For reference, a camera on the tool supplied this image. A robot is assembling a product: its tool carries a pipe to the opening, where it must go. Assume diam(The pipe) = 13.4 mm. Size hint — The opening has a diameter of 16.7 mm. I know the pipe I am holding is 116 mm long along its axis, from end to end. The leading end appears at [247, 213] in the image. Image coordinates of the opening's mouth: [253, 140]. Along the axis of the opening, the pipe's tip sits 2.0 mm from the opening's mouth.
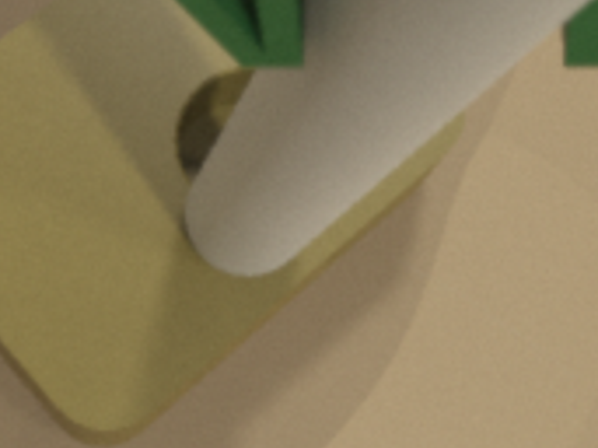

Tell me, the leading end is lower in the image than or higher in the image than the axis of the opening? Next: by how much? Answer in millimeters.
lower, 9 mm
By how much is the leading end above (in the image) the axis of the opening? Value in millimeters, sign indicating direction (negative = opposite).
-9
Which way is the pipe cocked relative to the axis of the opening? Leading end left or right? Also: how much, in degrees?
left, 2 degrees
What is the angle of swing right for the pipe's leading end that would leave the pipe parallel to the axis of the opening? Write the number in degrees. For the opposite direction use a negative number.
2
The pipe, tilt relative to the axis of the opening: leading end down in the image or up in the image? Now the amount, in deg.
up, 3 degrees
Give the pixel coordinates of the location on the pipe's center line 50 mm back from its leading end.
[331, 111]
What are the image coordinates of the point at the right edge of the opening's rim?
[327, 144]
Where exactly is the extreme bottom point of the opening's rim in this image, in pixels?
[250, 214]
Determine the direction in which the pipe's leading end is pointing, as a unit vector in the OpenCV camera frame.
[-0.24, 0.27, 0.93]
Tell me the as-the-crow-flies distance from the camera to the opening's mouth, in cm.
18.0 cm
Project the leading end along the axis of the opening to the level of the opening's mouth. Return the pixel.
[245, 217]
